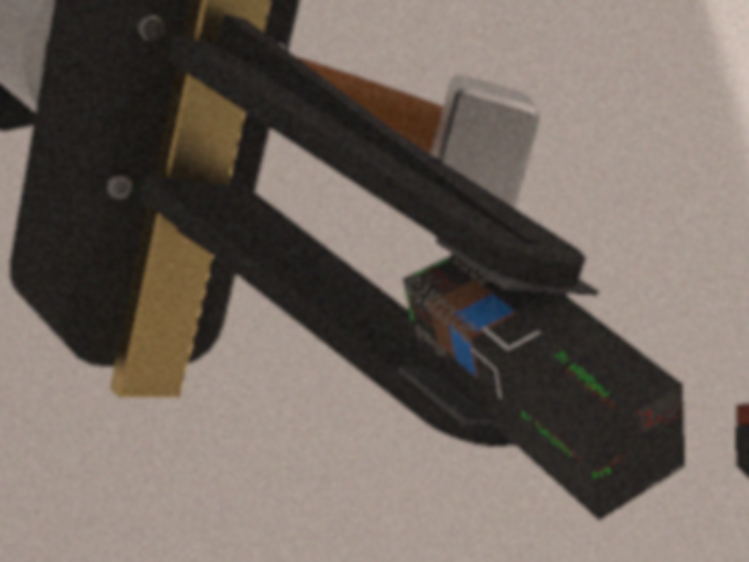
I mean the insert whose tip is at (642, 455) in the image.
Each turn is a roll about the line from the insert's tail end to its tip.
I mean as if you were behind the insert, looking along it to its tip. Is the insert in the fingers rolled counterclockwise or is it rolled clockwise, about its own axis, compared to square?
Clockwise

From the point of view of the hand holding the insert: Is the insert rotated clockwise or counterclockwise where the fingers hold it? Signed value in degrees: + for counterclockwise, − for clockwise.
-31
